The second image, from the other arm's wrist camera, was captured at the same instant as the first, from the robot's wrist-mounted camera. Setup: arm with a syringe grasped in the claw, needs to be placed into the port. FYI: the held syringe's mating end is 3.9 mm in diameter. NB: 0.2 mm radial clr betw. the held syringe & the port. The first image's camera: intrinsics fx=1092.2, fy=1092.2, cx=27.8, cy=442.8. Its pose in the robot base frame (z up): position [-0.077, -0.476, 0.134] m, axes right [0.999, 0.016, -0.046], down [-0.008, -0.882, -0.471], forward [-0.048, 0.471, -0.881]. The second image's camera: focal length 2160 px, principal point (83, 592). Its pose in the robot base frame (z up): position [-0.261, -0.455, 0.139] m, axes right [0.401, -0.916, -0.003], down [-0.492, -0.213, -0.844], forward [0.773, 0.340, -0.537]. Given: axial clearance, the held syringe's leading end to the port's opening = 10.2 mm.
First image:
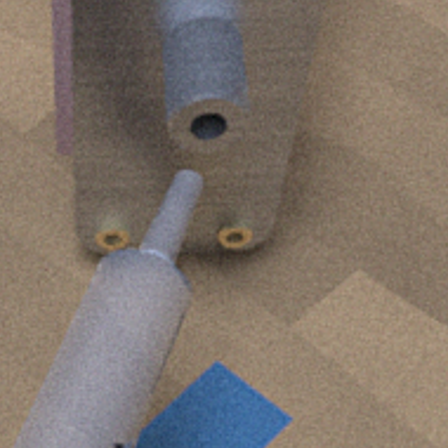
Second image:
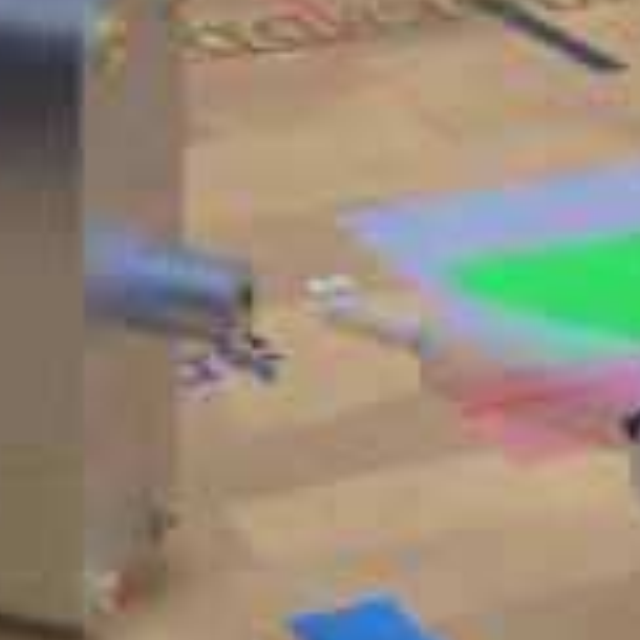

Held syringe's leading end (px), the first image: (189, 181)
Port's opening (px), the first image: (208, 126)
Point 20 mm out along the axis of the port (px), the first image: (220, 270)
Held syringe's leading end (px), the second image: (329, 309)
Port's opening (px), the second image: (244, 304)
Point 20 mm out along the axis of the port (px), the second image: (427, 337)
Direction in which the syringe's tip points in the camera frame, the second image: [-0.72, -0.31, 0.62]
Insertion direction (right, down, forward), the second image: [-0.92, -0.21, 0.34]
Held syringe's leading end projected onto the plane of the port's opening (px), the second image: (235, 292)
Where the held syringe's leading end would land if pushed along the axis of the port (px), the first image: (184, 110)

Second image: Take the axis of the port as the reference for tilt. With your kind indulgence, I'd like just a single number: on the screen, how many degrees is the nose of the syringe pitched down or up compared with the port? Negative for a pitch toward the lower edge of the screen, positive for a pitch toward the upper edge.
+5°

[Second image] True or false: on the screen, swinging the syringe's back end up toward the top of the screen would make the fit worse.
False

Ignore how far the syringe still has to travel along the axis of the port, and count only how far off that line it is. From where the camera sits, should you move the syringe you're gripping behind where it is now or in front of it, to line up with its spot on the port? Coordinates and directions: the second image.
Behind

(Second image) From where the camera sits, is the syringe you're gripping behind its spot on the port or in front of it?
In front

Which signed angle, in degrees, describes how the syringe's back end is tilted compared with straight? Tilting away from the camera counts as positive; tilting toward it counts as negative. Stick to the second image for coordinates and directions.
-20°

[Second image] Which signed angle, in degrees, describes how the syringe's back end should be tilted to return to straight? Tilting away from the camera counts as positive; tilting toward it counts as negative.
+20°

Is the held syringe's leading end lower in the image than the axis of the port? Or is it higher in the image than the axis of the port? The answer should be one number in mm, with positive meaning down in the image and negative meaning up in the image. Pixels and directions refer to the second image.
-1.1

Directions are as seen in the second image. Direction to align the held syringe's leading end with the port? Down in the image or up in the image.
Down
